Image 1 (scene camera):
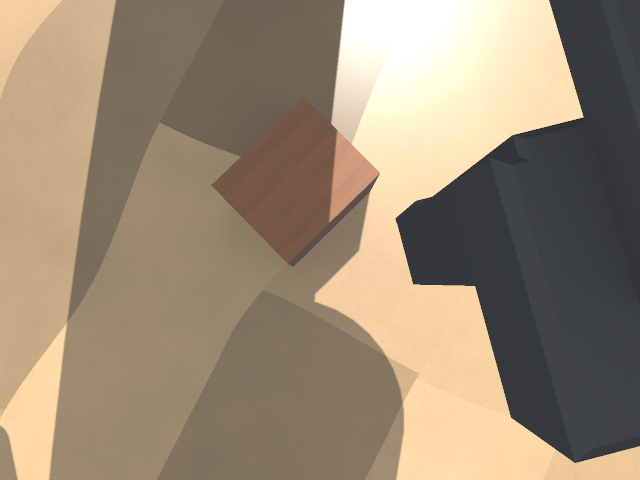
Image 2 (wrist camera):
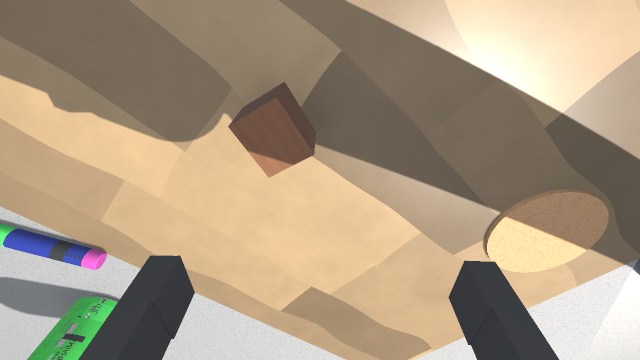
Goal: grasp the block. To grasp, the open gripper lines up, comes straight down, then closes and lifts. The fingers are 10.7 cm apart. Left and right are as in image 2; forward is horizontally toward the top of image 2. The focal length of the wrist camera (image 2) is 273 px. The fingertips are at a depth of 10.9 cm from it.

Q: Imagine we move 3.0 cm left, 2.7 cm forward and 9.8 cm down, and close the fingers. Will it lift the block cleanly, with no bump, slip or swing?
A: Yes.
